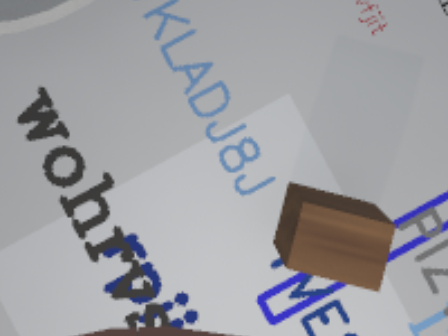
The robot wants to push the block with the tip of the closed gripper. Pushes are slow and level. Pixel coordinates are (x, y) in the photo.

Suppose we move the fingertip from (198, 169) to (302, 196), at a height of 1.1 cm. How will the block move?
It slides, and turns clockwise by about 25° (seen from above).
